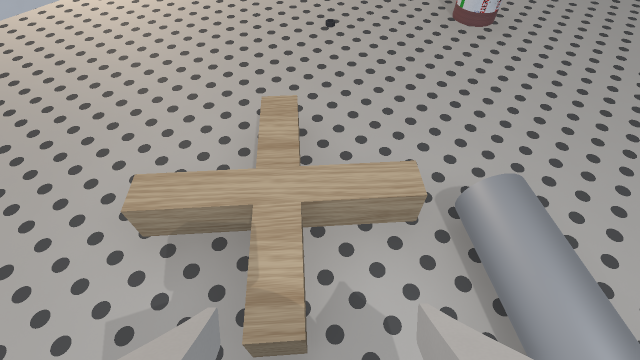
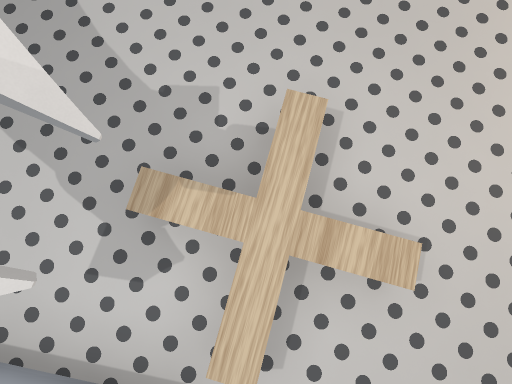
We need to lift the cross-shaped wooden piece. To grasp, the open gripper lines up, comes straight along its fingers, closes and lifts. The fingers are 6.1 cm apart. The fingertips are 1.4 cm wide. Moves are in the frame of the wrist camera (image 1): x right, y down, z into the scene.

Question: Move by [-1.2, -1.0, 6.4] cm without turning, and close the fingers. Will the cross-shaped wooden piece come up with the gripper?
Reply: Yes

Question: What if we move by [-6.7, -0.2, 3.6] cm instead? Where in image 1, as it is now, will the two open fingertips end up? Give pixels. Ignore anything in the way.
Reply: [84, 281] and [231, 279]

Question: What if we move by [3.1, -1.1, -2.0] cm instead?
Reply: [319, 316] and [566, 311]
